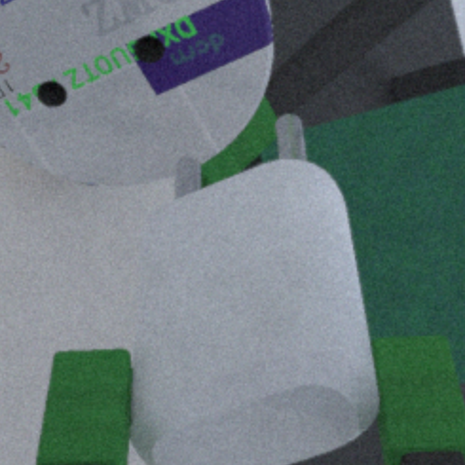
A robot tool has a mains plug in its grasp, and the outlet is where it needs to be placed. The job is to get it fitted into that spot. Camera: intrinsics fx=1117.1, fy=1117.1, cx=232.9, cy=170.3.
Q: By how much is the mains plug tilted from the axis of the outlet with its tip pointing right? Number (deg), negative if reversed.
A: -1
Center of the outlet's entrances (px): [100, 72]

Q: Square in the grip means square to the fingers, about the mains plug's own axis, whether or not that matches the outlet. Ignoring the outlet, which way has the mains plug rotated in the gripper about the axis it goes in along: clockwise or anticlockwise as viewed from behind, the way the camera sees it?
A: anticlockwise
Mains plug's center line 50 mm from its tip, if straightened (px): [245, 344]
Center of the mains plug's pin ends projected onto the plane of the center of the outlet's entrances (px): [236, 124]
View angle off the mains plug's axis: 36°

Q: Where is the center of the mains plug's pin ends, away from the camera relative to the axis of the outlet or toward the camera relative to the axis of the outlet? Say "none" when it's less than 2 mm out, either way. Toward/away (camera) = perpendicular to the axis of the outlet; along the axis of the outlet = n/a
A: Away

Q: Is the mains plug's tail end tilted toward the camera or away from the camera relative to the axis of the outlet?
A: Away

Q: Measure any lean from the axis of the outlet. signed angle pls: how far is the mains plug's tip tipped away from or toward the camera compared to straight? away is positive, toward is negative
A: -3°

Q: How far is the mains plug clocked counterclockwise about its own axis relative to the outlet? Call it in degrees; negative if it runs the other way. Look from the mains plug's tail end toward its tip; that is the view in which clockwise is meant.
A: 0
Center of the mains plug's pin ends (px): [237, 144]
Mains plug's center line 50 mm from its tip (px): [250, 361]
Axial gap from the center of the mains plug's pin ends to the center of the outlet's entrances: 7 mm

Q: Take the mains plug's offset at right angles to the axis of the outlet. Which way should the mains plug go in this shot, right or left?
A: It should go left.

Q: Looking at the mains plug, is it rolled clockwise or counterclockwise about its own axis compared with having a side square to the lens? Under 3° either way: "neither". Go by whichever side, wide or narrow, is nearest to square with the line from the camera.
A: Counterclockwise
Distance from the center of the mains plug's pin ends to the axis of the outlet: 26 mm
